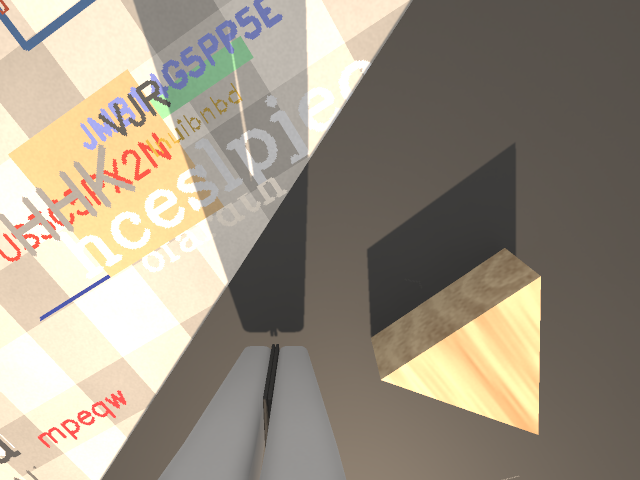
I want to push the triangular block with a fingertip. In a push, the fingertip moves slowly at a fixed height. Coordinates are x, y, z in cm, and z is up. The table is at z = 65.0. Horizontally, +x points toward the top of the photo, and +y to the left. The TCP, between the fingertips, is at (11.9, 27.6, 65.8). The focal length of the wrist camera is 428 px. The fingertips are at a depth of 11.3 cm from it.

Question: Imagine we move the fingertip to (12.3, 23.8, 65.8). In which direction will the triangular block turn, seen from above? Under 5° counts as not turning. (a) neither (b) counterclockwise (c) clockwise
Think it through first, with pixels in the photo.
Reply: The push goes from (276, 365) to (419, 349).
In the photo, it goes mostly right.
The center of mass is at (472, 345).
The push's line passes through the center of mass.
Pushing right, through the center of mass, slides it with almost no turn.
Answer: a

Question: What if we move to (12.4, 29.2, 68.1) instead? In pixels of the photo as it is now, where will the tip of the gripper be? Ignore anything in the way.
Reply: (190, 413)

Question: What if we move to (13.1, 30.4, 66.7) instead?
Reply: (148, 344)
